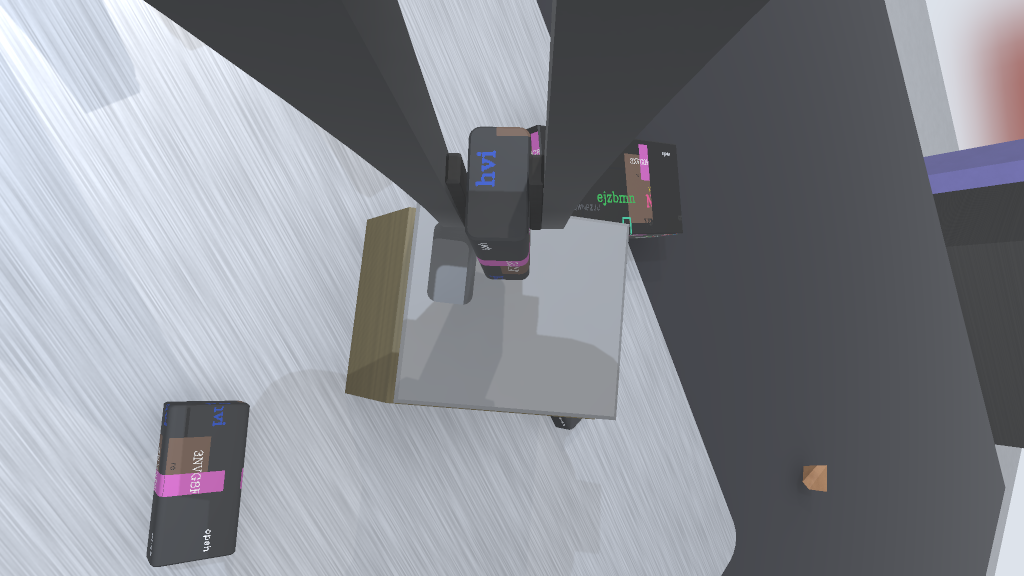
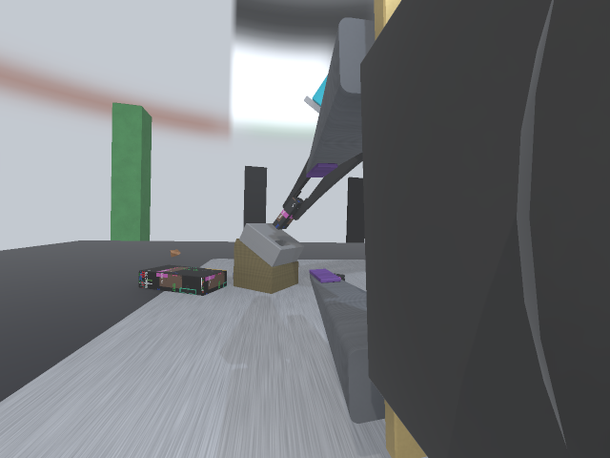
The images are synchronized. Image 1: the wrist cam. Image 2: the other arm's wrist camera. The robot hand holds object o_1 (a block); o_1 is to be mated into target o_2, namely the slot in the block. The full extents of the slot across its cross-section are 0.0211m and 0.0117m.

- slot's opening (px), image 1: [453, 262]
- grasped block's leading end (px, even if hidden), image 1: [507, 238]
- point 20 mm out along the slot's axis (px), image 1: [461, 249]
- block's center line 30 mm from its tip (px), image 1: [501, 199]
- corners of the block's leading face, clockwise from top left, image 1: [488, 198], [529, 199], [527, 278], [485, 277]
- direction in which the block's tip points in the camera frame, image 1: [0.03, 0.15, 0.99]
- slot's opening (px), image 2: [282, 242]
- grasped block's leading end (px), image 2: [279, 226]
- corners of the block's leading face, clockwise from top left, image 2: [272, 223], [281, 223], [286, 228], [277, 229]
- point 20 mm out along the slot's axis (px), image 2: [289, 228]
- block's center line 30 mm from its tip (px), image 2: [294, 207]
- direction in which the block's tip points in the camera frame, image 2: [-0.59, 0.73, 0.35]
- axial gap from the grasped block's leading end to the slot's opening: 16.2 mm
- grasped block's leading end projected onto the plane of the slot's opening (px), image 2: [273, 238]
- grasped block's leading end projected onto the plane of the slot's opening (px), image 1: [496, 250]

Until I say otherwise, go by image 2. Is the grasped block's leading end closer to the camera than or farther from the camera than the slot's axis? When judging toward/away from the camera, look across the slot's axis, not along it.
farther

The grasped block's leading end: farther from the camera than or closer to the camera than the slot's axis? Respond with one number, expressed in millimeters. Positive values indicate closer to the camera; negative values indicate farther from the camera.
-1.4

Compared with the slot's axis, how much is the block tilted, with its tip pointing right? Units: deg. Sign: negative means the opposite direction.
-10.6

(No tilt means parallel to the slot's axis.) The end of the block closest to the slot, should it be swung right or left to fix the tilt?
It should be swung right.

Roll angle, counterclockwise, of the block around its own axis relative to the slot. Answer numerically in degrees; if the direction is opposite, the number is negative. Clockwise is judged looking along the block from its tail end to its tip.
3.5

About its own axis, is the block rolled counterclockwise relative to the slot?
yes

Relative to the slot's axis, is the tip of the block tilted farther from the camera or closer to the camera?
farther

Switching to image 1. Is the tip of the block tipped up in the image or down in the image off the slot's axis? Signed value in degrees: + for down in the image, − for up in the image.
2.2

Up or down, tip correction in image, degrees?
Up 2.2°
